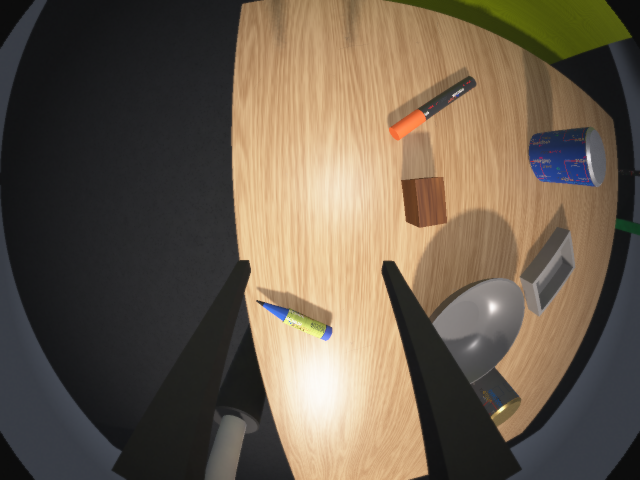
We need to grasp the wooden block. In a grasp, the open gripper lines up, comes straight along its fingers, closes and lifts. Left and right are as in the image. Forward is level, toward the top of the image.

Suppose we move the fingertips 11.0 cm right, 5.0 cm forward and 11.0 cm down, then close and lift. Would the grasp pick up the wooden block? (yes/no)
yes
